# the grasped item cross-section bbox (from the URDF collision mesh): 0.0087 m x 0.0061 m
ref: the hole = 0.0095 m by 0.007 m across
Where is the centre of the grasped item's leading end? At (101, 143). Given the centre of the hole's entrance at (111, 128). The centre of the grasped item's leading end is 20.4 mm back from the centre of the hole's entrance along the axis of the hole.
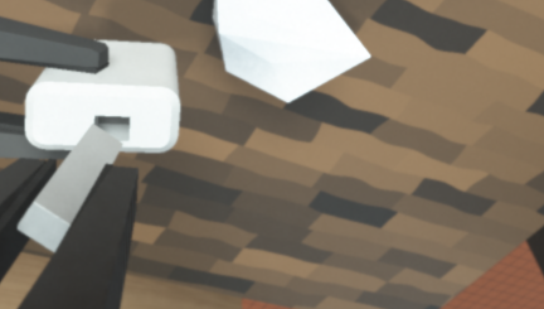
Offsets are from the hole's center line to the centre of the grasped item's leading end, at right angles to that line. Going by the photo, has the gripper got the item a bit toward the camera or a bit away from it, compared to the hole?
A bit toward the camera, 3.7 mm.

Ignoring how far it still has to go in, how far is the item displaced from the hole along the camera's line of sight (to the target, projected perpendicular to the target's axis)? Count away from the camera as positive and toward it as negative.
-3.7 mm

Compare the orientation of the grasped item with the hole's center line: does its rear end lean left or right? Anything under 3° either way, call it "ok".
left

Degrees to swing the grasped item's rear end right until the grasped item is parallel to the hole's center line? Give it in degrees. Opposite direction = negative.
8

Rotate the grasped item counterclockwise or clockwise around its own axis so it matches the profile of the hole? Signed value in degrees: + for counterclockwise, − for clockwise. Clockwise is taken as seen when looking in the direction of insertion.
30

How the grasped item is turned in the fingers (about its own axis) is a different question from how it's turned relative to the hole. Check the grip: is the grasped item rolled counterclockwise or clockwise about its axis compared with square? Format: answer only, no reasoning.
clockwise
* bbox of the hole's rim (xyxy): [93, 115, 130, 141]
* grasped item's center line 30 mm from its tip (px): (61, 204)
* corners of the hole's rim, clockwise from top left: (94, 115), (130, 116), (129, 141), (93, 140)
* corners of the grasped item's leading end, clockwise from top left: (92, 122), (123, 143), (109, 163), (78, 143)
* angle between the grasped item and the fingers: 0°
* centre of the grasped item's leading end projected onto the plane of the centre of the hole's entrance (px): (108, 114)
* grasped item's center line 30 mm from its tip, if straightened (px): (85, 204)
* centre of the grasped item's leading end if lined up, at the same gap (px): (104, 159)
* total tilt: 8°
